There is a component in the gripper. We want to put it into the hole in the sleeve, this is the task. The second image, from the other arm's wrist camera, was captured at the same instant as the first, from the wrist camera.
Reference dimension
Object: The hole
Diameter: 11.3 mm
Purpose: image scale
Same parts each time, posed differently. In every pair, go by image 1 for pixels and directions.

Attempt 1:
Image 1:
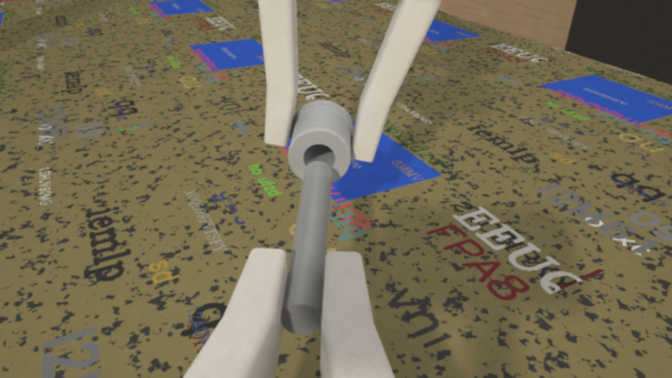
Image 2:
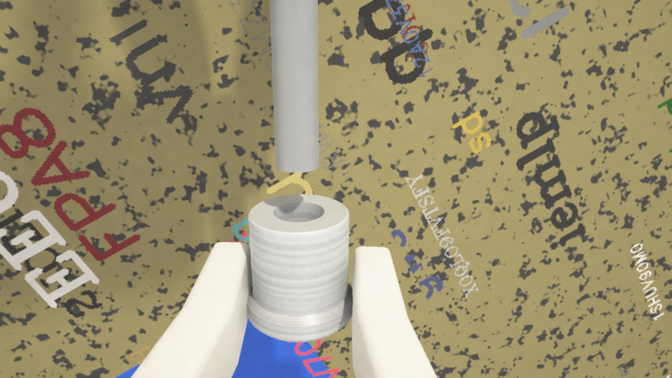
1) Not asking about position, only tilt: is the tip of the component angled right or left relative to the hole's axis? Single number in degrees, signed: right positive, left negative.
0.0
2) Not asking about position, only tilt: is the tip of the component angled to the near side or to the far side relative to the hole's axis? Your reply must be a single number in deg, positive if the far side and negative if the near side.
0.0
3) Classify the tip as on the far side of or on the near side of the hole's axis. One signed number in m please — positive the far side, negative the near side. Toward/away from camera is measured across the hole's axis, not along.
0.0000
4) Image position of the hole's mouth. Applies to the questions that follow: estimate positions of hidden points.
[319, 158]
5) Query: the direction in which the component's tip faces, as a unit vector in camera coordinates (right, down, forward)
[0.01, -0.50, 0.87]

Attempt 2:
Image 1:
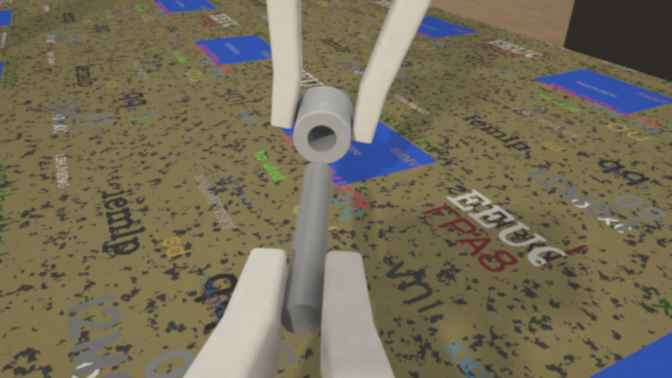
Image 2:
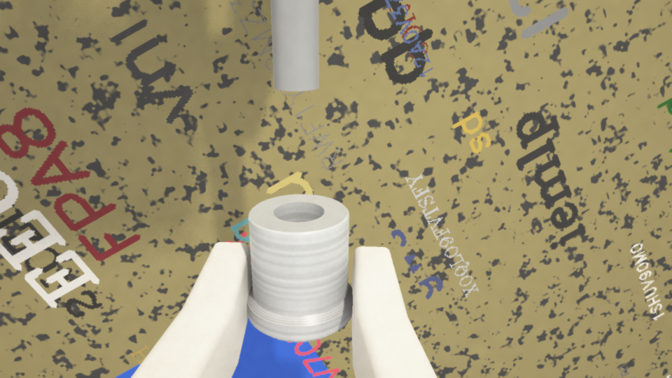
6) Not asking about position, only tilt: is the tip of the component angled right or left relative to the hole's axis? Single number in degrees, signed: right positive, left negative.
0.0
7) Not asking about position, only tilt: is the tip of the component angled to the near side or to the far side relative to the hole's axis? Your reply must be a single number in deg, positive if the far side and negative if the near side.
0.0
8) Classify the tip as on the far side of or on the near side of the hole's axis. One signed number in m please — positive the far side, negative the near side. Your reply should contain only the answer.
0.0000
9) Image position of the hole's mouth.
[321, 139]
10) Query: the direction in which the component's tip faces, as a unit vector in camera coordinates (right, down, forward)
[0.01, -0.50, 0.87]
